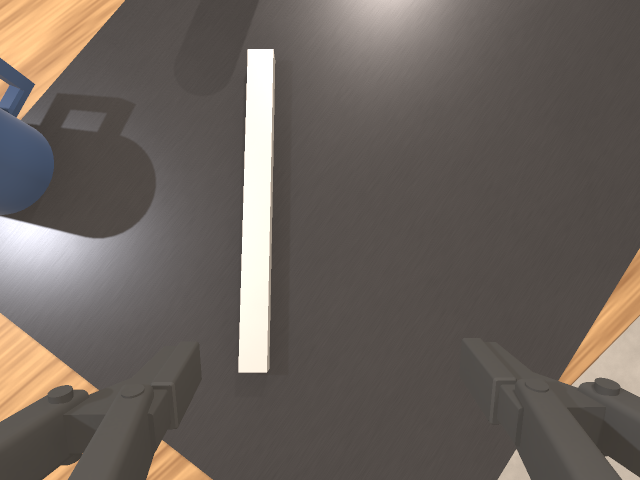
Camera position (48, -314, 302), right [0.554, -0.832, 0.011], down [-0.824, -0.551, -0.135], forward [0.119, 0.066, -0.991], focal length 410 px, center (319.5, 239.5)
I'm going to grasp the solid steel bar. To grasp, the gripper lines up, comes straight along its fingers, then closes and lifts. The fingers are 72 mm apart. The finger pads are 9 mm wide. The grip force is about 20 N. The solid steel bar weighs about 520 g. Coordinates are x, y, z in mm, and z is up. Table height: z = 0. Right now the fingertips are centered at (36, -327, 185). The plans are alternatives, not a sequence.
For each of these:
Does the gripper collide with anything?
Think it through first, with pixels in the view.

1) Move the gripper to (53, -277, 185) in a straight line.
Path of the gripper's tip: (330, 358) to (216, 212)
Height above the table: 185 mm to 185 mm
Nothing is in the way.
Answer: No.

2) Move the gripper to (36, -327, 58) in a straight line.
Path of the gripper's tip: (330, 358) to (322, 325)
Height above the table: 185 mm to 58 mm
Nothing is in the way.
Answer: No.
